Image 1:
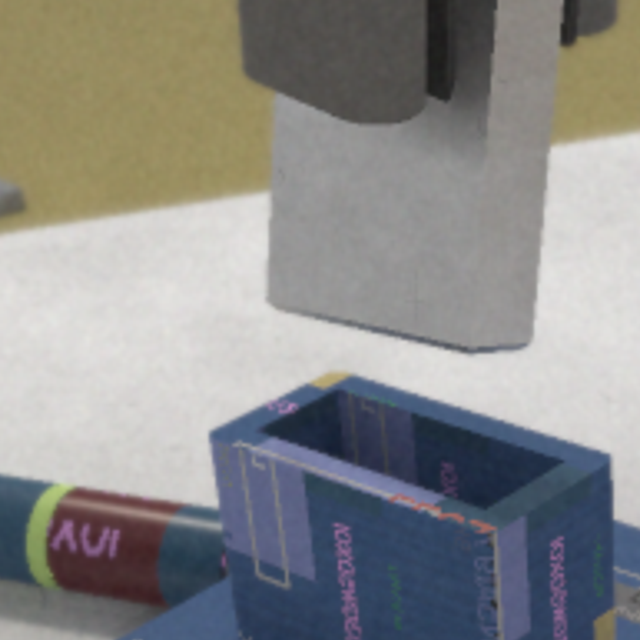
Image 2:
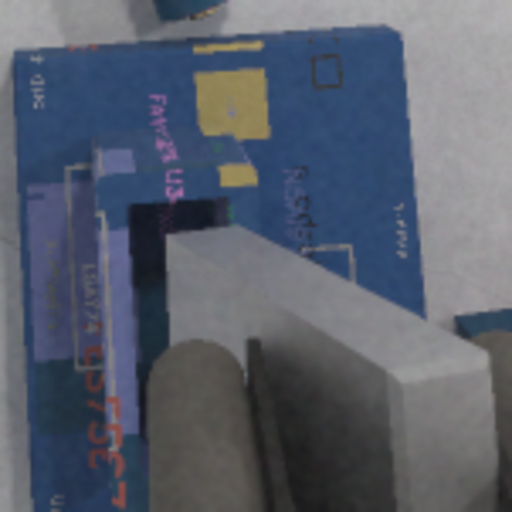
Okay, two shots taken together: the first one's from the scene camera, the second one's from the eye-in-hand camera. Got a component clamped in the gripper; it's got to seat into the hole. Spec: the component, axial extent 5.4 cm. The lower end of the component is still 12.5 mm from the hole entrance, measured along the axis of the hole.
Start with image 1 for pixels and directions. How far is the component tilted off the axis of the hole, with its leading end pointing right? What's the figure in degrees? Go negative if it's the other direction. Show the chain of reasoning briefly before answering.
Leading end at (395, 329)
20 mm back along its center line: (408, 134)
If it were straight, that would be at (379, 142)
The difference has a component of 29.6 px right
At about 9.8 px/mm, that's 29.6 / 9.8 = 3.0 mm
Its tail end leans asin(3.0 / 20) = 9° that way, so its leading end points left
Answer: -9
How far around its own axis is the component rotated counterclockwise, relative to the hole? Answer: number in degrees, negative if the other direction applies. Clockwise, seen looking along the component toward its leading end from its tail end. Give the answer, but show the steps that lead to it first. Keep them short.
Across its leading end, its midline runs from (303, 309) to (494, 352)
Matched to the hole, that would run from (301, 309) to (497, 352)
So it's rolled about 2° clockwise
Answer: -2
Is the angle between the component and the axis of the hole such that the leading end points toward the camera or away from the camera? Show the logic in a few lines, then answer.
If it were straight, the component would be seen about 68° from end-on
It's seen about 82° from end-on
Its tail end leans 82 - 68 = 14° away from the camera, so its leading end points toward the camera
Answer: Toward
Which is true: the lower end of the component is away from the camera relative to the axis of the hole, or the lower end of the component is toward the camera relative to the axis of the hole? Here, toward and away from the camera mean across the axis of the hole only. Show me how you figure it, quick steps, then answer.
Image 1: leading end at (395, 329), hole at (406, 445)
Image 2: leading end at (206, 359), hole at (185, 334)
Let g be the gap along the axis, d the offset away from image 1's camera, and s the offset to the right in image 1
s ≈ -0.1 mm
In image 1 it looks 12.2 mm out along the axis: 0.9 g + 0.43 d = 12.2
In image 2 it looks 1.7 mm across the axis (right is positive): 0.84 d + 0.54 s = 1.7
Solving: g = 12.6 mm, d = 2.1 mm
Answer: Away
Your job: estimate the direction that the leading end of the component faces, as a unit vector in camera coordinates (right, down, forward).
[-0.10, 0.94, 0.34]
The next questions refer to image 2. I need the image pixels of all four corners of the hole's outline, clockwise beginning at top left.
(126, 204), (228, 196), (246, 467), (142, 476)
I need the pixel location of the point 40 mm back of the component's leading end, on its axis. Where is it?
(372, 494)
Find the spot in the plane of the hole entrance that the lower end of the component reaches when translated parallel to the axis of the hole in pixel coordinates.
(195, 321)
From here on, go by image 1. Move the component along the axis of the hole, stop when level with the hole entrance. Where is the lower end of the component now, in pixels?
(404, 437)
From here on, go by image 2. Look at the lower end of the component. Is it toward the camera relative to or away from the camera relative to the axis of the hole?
Toward
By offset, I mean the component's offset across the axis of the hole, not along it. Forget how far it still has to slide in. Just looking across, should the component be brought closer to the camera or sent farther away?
farther away
